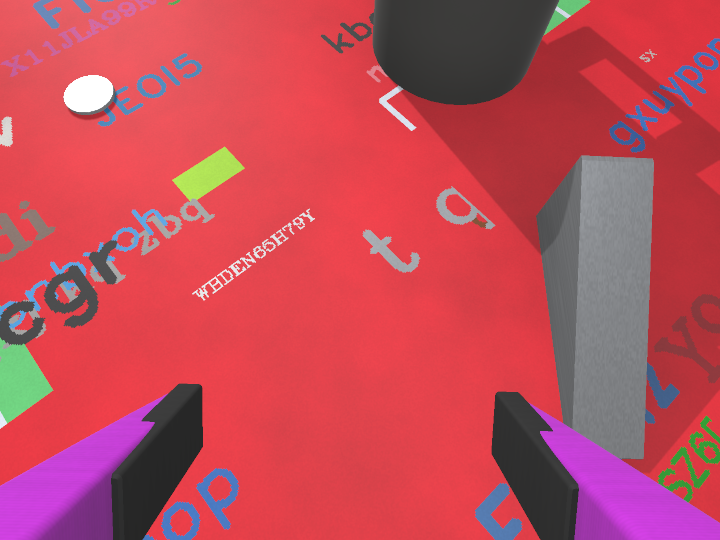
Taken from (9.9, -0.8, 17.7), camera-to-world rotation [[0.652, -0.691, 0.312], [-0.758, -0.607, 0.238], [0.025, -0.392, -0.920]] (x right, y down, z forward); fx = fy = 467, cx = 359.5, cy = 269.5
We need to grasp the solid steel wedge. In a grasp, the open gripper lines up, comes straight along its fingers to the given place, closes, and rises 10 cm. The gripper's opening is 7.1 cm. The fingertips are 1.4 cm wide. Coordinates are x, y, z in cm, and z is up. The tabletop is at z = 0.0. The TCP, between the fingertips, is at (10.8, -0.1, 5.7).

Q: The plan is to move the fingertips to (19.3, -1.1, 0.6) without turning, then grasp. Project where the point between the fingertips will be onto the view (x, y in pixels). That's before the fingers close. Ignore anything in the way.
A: (506, 279)

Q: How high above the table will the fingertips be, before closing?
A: 0.6 cm

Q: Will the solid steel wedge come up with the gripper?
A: No.
